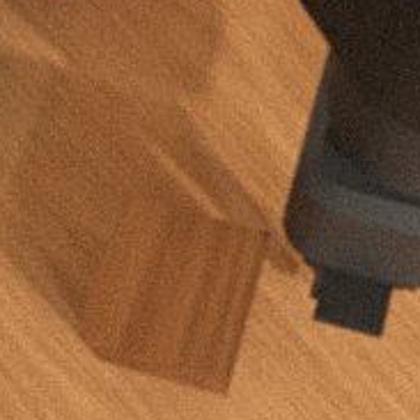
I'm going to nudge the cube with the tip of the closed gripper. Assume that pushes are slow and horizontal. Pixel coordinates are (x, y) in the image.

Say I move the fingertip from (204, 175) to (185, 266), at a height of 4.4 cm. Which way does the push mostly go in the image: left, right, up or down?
down

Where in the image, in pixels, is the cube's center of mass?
(179, 302)

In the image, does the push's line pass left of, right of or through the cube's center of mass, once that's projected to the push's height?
Through it

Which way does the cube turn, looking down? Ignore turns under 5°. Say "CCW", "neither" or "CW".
neither
